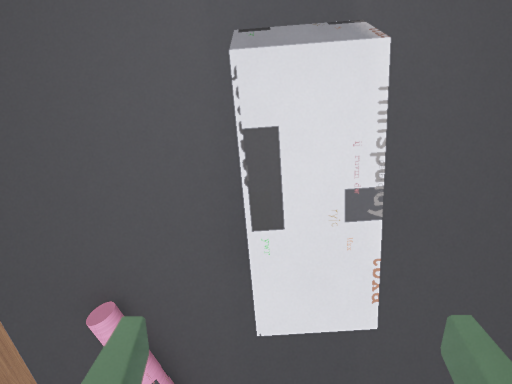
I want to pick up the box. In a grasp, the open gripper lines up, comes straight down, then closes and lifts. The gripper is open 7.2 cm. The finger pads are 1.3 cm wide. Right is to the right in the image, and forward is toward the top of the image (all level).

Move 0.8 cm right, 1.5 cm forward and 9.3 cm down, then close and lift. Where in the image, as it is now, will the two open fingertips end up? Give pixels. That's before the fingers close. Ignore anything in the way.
(209, 142) and (389, 141)

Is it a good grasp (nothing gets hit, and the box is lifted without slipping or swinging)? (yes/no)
yes

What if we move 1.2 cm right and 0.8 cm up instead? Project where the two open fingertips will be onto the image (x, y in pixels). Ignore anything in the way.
(192, 359) and (508, 357)

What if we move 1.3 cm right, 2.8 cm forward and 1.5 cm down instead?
(201, 204) and (496, 203)

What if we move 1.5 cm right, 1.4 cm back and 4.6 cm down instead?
(221, 268) and (432, 267)

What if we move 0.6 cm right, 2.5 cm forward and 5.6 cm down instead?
(193, 153) and (415, 152)
